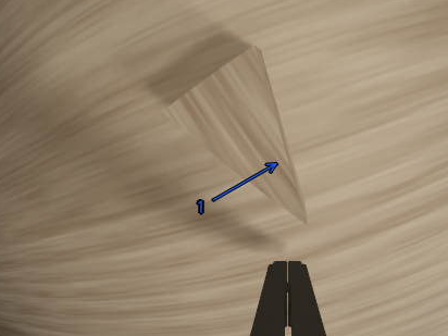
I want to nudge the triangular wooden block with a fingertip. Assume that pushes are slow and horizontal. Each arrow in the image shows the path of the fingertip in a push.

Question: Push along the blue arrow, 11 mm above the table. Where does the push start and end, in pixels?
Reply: From [213, 200] to [275, 164]

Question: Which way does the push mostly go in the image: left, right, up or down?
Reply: right

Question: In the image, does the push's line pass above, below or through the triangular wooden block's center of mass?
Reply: Below it

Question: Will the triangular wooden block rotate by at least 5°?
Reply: Yes.
